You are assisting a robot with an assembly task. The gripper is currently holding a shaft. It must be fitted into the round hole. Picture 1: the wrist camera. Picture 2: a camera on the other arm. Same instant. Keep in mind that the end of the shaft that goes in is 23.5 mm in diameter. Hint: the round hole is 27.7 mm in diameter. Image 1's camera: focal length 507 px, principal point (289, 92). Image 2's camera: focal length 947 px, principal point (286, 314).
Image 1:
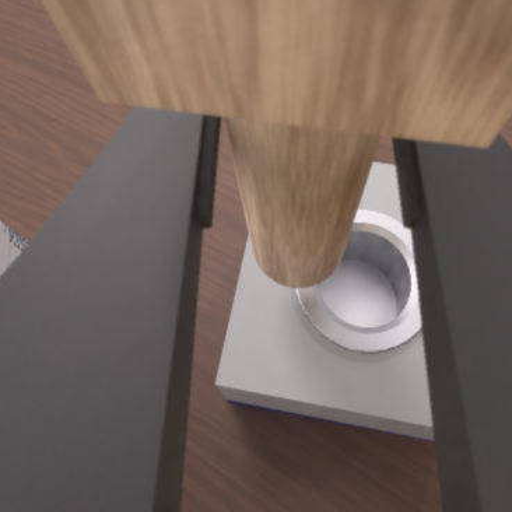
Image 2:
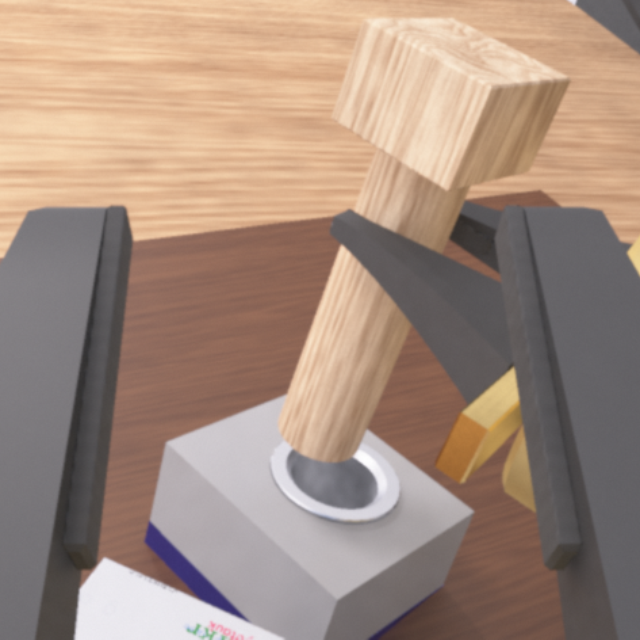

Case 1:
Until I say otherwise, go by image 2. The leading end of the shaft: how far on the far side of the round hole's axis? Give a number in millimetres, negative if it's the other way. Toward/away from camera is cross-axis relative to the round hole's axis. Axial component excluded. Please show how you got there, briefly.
Image 2: tip at (318, 432), round hole at (336, 473)
Image 1: tip at (298, 239), round hole at (364, 274)
Let g be the gap along the axis, d the offset away from image 2's camera, and s the offset to the right in image 2
s ≈ -8.4 mm
In image 2 it looks 9.0 mm out along the axis: 0.79 g + 0.61 d + 0.01 s = 9.0
In image 1 it looks -18.1 mm across the axis (right is positive): 0.66 d + 0.75 s = -18.1
Solving: g = 25.3 mm, d = -17.9 mm
Final answer: -17.9
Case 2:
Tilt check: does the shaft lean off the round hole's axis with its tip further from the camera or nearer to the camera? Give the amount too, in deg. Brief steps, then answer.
Tip at (318, 432)
50 mm back along its center line: (377, 282)
If it were straight, that would be at (366, 276)
The difference has a component of 2.6 px nearer to the camera
At about 1.75 px/mm, that's 2.6 / 1.75 = 1.5 mm
Its rear end leans asin(1.5 / 50) = 2° that way, so its tip points further from the camera
Final answer: Further, 2°
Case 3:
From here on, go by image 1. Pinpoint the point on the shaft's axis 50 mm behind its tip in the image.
(302, 148)
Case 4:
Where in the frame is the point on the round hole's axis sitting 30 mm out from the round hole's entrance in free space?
(379, 235)
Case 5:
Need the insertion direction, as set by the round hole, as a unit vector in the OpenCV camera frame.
[0.00, 0.60, 0.80]
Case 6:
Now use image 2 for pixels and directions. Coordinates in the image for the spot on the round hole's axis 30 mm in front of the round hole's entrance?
(362, 394)
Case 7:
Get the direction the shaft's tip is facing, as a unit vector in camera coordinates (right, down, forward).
[-0.28, 0.81, 0.52]
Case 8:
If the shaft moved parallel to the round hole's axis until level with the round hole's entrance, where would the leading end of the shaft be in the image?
(298, 500)
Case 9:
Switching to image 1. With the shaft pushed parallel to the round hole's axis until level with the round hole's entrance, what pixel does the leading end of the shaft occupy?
(296, 271)
